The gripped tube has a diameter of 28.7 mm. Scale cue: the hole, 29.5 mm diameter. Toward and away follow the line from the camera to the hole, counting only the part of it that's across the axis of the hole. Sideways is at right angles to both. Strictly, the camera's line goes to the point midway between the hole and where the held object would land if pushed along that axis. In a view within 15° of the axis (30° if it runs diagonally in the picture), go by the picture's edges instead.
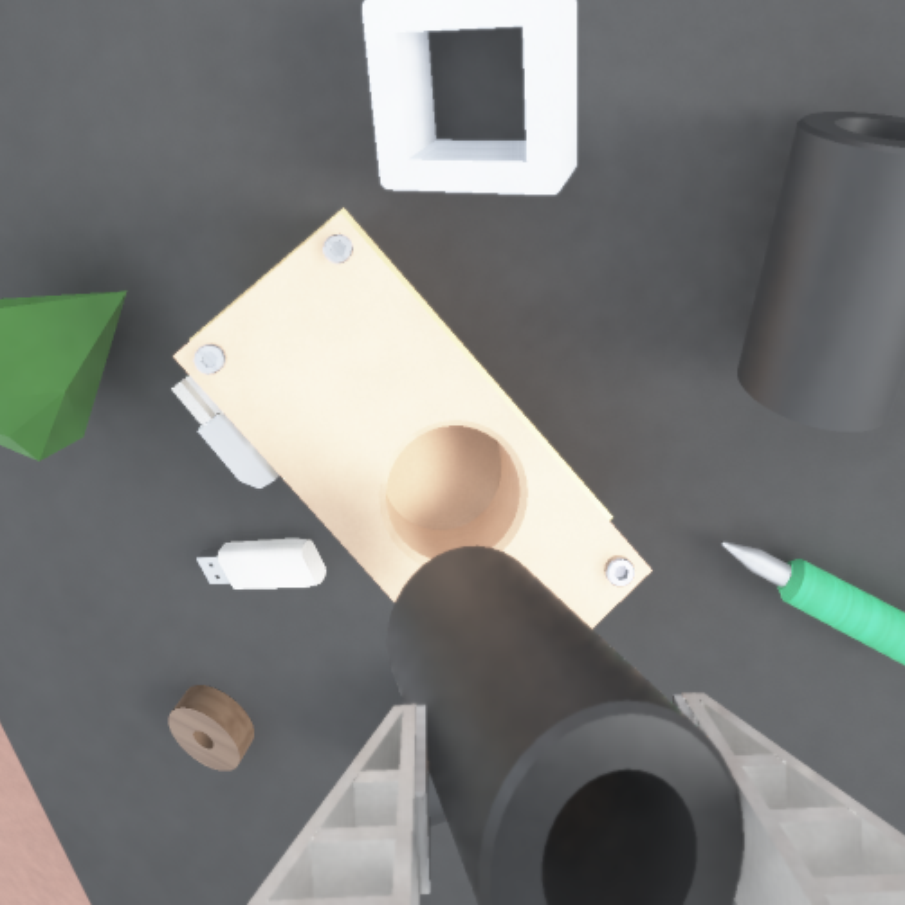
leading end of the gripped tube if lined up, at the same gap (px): (481, 553)

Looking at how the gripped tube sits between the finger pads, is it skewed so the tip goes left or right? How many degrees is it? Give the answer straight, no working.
left, 13 degrees

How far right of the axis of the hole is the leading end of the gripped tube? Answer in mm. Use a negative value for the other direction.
-6.8

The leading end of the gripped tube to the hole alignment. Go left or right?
right
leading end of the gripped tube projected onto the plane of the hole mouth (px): (445, 557)
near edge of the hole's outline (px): (429, 432)
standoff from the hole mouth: 32.8 mm
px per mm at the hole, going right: 4.7

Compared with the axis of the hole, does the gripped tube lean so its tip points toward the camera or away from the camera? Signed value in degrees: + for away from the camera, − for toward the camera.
1

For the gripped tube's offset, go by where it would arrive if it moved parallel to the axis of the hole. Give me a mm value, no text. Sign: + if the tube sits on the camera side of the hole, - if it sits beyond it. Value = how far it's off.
-11.5

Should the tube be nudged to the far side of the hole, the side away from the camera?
No
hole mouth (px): (454, 495)
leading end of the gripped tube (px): (469, 632)
